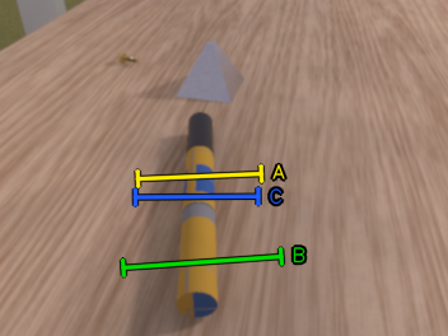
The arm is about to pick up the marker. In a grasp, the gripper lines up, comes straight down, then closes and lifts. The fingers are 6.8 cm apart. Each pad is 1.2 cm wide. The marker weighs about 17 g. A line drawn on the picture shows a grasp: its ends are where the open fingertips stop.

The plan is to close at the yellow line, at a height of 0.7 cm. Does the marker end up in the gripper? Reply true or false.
true
